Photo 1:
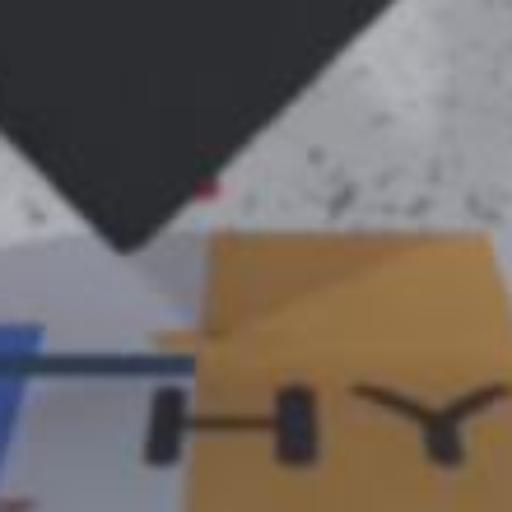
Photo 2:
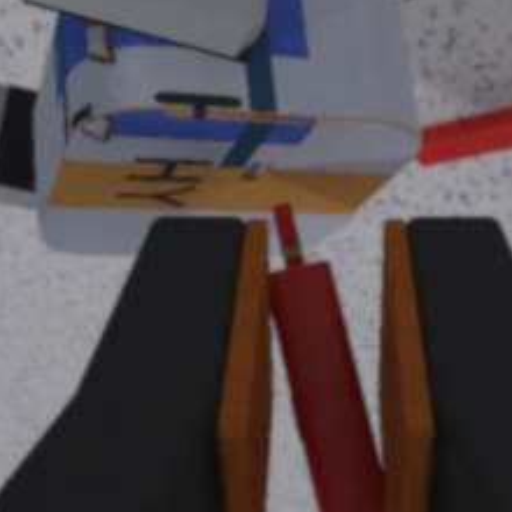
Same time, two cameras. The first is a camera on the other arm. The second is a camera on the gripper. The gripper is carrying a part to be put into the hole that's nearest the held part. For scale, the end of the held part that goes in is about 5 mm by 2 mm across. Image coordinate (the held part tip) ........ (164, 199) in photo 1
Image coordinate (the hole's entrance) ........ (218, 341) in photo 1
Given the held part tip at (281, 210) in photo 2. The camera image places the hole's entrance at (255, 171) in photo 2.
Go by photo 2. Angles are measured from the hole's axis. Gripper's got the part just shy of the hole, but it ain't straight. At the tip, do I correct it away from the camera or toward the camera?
Away
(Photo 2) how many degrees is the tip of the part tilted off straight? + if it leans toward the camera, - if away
+2.9°
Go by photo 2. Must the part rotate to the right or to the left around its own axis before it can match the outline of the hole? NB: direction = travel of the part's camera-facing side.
Right
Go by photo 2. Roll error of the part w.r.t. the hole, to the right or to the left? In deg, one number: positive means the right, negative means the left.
-21.7
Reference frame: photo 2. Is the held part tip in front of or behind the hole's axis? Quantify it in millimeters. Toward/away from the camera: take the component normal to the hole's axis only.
1.5 mm in front
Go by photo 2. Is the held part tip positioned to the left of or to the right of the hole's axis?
Right
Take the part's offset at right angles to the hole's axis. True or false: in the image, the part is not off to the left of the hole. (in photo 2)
True
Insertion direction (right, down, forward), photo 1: [0.00, 1.00, 0.06]
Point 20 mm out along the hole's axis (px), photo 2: (274, 349)
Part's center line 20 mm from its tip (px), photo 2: (325, 392)
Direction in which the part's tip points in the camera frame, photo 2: [-0.24, -0.95, 0.22]
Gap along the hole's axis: 5.3 mm
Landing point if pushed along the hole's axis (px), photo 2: (276, 164)
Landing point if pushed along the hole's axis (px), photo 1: (164, 329)
